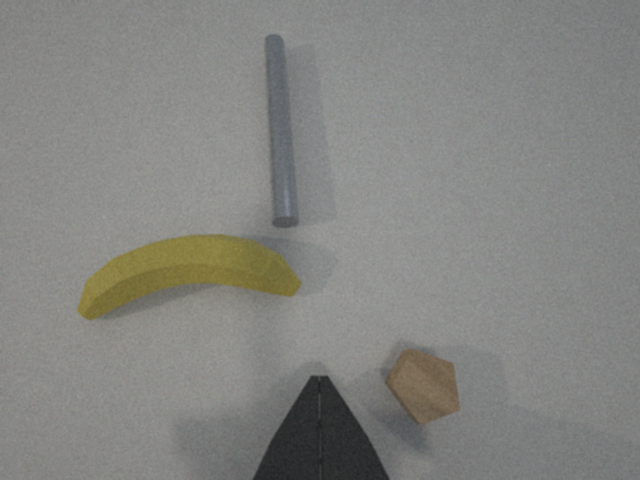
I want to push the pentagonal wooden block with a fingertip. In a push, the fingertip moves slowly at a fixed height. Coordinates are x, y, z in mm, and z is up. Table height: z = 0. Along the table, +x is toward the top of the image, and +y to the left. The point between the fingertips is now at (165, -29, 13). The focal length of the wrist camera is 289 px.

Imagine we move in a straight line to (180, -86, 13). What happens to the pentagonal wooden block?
It slides, and turns clockwise by about 35° (seen from above).

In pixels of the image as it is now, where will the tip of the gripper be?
(427, 351)

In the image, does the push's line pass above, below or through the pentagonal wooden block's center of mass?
Above it

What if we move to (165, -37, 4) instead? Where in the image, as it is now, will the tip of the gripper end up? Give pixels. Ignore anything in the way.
(335, 381)
